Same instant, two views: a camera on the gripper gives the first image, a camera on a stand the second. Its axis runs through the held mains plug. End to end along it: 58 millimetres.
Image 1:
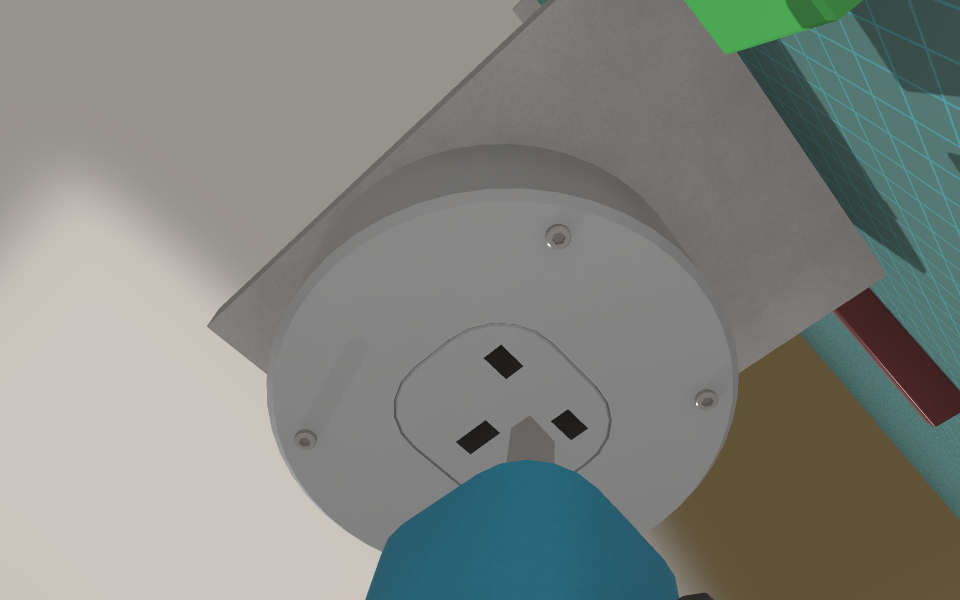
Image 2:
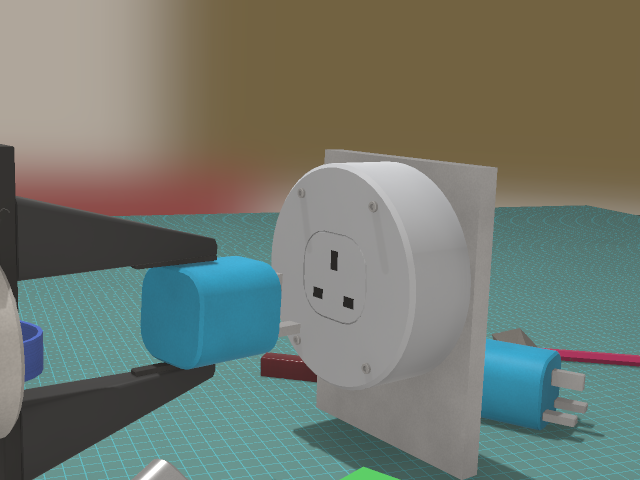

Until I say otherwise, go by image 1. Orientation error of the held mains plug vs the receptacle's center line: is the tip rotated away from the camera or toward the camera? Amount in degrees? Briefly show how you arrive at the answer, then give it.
If it were straight, the held mains plug would be seen about 45° from end-on
It's seen about 39° from end-on
Its rear end leans 45 - 39 = 6° toward the camera, so its tip points away from the camera
So: Away, 6 degrees
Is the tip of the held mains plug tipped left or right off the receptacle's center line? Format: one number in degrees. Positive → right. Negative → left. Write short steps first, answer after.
Tip at [531, 505]
10 mm back along its center line: [528, 547]
If it were straight, that would be at [537, 552]
The difference has a component of 8.2 px left
At about 6.36 px/mm, that's 8.2 / 6.36 = 1.3 mm
Its rear end leans asin(1.3 / 10) = 7° that way, so its tip points right
So: +7
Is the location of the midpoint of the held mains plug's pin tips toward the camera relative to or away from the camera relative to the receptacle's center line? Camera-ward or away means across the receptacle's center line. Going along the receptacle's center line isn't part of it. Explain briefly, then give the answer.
Image 1: tip at [531, 505], receptacle at [503, 418]
Image 2: tip at [278, 299], receptacle at [333, 277]
Let g be the gap along the axis, d the offset away from image 1's camera, and s the offset to the right in image 1
s ≈ 3.6 mm
In image 1 it looks 14.9 mm out along the axis: 0.61 g + 0.79 d - 0.02 s = 14.9
In image 2 it looks 6.4 mm across the axis (down is positive): -0.78 d + 0.62 s = 6.4
Solving: g = 31.5 mm, d = -5.3 mm
So: Toward
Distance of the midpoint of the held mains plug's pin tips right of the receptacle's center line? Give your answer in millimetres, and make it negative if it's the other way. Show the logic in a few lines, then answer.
Tip at [531, 505], receptacle at [503, 418]
Gap along the axis ≈ 31.4 mm
Pushed straight in, it lands at [518, 397]
Its miss has a component of 17.0 px right
Scale that way ≈ 4.66 px/mm
Offset = 17.0 / 4.66 = 3.6 mm
So: +3.6
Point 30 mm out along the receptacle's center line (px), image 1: [512, 524]
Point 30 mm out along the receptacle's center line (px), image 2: [278, 284]
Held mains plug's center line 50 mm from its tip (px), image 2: [185, 313]
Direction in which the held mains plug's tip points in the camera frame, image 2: [0.68, -0.05, 0.73]
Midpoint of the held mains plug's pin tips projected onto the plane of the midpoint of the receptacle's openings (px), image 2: [336, 291]
